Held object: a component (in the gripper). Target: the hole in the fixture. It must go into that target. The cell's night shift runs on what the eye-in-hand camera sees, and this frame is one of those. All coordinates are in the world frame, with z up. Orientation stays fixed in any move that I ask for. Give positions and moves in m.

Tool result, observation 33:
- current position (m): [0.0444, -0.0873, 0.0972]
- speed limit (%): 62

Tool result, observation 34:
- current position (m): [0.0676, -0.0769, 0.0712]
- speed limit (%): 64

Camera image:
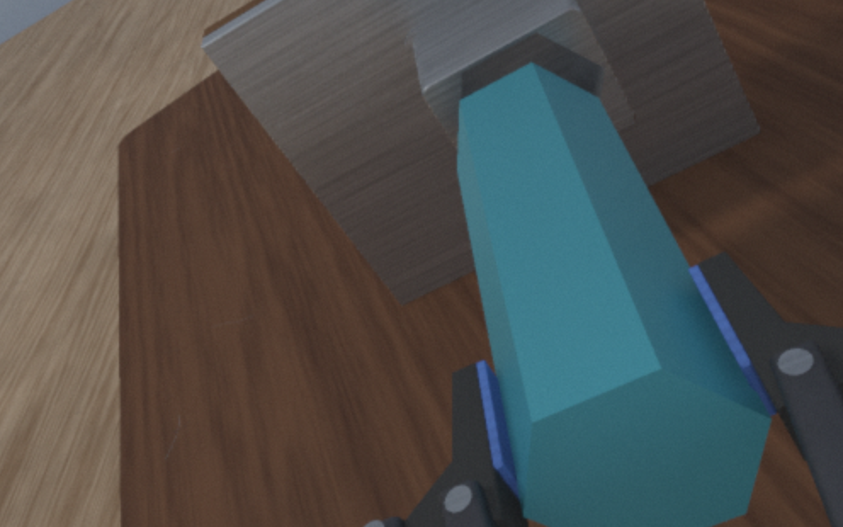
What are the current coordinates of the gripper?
[0.0676, -0.0769, 0.0712]
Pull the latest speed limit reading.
64%
